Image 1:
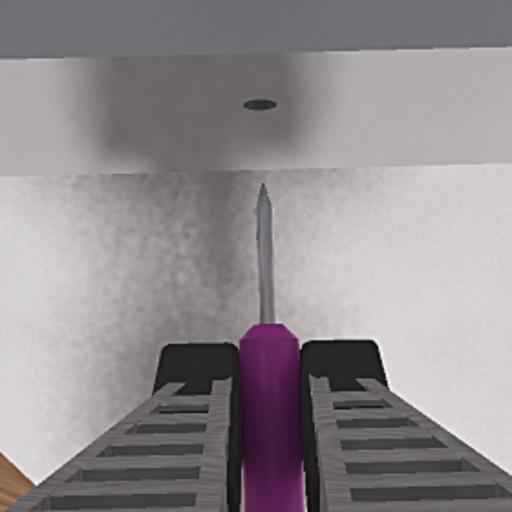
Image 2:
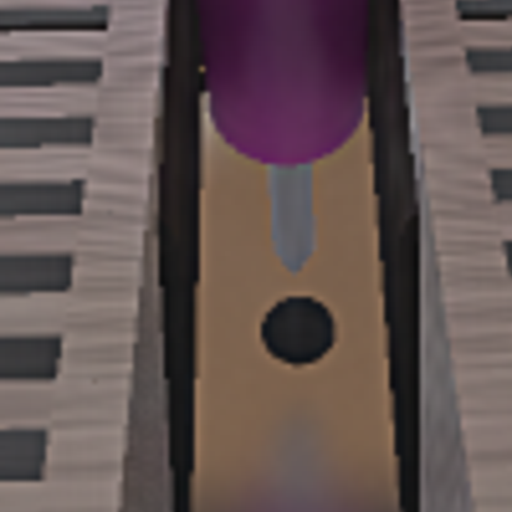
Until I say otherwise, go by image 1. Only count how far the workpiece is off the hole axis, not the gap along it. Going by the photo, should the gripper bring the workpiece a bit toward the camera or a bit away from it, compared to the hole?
A bit away from the camera, 1.0 mm.
